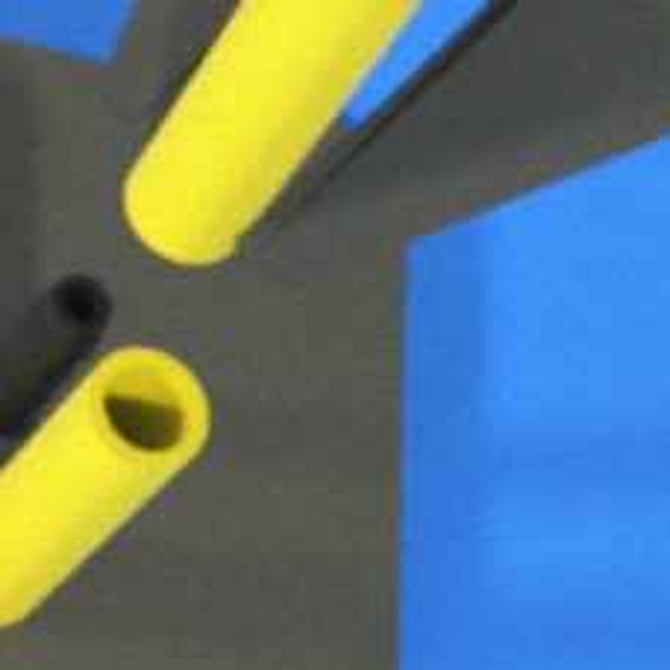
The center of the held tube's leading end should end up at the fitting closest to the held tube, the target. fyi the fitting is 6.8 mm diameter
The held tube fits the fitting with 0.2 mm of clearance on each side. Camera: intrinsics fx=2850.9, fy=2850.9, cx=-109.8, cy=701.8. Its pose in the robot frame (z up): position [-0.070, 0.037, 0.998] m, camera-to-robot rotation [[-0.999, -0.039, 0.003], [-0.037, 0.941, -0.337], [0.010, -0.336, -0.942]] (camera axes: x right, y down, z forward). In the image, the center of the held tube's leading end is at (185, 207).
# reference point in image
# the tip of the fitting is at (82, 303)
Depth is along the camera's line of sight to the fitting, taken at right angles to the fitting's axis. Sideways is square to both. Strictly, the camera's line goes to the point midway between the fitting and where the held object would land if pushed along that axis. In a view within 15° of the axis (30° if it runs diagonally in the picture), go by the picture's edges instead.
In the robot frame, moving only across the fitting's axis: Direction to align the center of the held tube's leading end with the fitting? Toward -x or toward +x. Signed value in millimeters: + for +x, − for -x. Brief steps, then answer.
Move to the right ≈ -1.2 mm, along [-0.78, 0.57, -0.25]
Move away from the viewer ≈ -0.8 mm, along [-0.55, -0.82, -0.16]
x: -1.2 × -0.78 + -0.8 × -0.55 = 1.4 mm
Answer: 1.4
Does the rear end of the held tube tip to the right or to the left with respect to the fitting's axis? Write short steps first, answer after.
Leading end at (185, 207)
20 mm back along its center line: (282, 69)
If it were straight, that would be at (297, 78)
The difference has a component of 16.8 px to the left
At about 14.26 px/mm, that's 16.8 / 14.26 = 1.2 mm
Its rear end leans asin(1.2 / 20) = 3° that way, so its leading end points to the right
Answer: left
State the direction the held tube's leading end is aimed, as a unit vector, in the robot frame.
[0.24, 0.01, -0.97]
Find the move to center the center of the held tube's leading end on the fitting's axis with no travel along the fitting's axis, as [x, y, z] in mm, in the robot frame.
[1.4, -0.1, 0.4]
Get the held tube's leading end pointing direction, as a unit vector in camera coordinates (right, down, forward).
[-0.25, 0.33, 0.91]
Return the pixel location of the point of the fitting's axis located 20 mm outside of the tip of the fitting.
(178, 190)
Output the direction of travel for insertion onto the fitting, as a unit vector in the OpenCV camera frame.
[-0.30, 0.30, 0.91]
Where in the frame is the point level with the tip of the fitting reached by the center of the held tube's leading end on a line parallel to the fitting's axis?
(99, 306)
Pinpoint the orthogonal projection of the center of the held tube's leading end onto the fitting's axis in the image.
(167, 203)
